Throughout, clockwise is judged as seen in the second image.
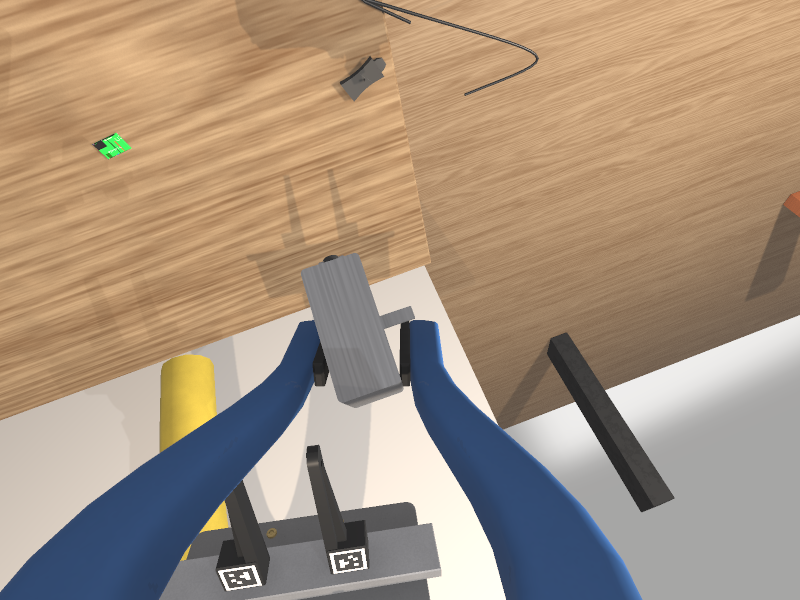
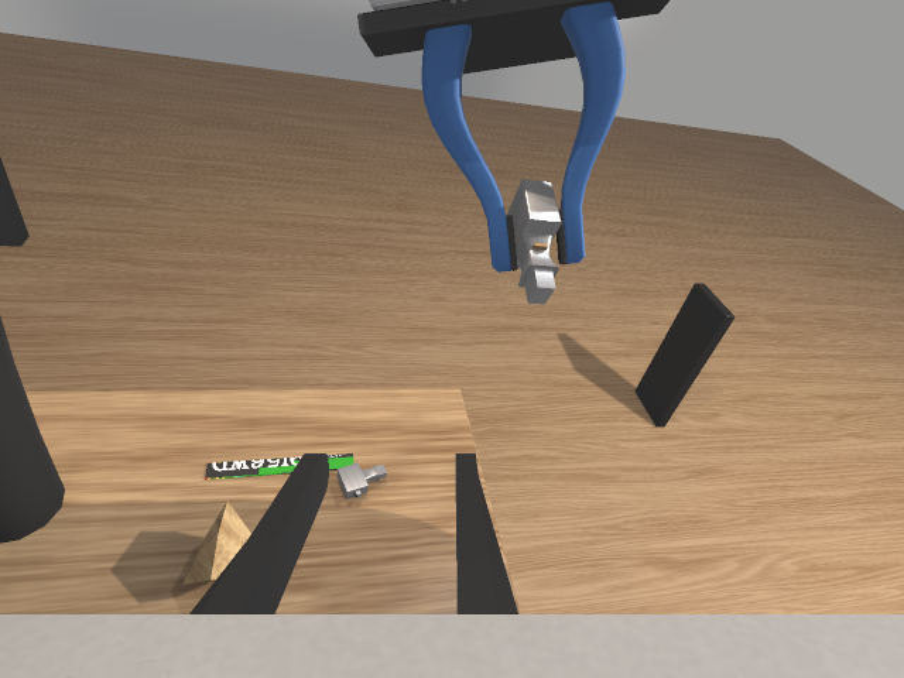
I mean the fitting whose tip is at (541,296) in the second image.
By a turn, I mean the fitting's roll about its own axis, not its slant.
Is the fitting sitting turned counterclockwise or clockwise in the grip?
clockwise
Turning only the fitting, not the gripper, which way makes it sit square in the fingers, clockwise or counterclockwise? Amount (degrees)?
counterclockwise, 19.1 deg
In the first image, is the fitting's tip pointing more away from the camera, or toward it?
away
